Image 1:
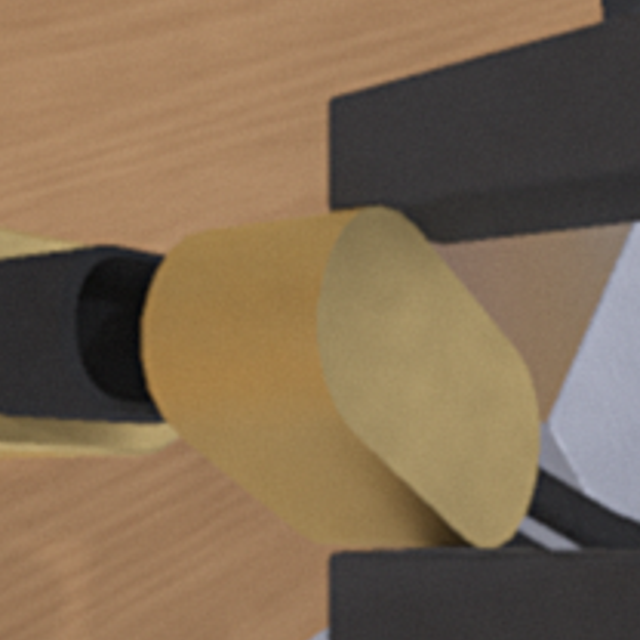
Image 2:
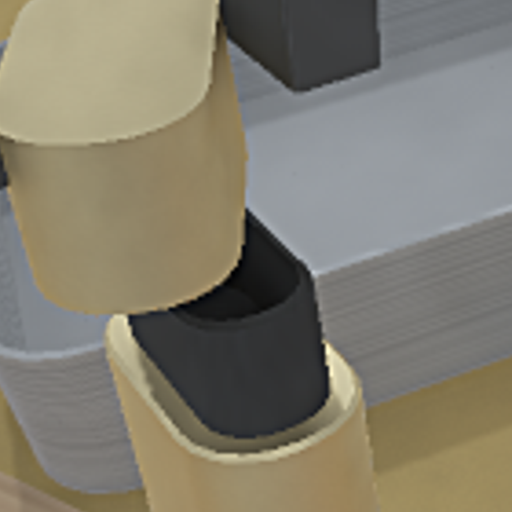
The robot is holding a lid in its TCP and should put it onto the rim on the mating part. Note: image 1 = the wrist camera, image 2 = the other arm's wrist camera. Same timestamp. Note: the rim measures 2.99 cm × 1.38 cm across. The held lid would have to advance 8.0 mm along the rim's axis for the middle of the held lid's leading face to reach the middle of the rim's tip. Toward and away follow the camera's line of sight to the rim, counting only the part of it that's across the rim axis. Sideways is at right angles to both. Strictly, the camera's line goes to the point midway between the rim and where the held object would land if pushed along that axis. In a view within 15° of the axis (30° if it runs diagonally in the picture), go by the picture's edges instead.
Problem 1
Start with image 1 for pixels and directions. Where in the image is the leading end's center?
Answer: [273, 395]

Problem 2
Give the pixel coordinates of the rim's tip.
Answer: [185, 337]

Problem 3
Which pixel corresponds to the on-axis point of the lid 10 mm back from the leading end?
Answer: [368, 390]

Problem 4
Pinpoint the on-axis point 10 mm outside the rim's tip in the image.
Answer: [274, 329]

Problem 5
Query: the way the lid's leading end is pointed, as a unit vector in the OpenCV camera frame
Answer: [-0.83, 0.00, 0.56]

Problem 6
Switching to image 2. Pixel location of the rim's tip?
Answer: [205, 251]

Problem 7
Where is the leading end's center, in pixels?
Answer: [148, 211]

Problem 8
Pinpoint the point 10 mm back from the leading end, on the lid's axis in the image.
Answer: [126, 119]

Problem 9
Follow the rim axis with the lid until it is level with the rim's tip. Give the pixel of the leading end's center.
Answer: [165, 280]

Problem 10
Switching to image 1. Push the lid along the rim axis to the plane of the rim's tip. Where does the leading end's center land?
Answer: [203, 399]

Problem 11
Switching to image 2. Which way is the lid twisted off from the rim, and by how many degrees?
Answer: Clockwise, 27°

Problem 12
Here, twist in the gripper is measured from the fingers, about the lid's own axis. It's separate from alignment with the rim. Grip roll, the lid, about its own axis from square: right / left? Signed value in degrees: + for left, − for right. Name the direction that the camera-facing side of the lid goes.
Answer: 27

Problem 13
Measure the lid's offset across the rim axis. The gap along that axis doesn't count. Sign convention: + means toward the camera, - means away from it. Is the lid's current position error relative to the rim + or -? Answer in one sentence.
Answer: The error is +.

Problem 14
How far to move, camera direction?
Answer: 4 mm away from the camera.

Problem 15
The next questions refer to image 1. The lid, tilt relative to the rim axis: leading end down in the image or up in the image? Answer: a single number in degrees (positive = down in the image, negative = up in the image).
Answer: 0

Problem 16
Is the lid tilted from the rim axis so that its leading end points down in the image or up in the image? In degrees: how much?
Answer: 0°
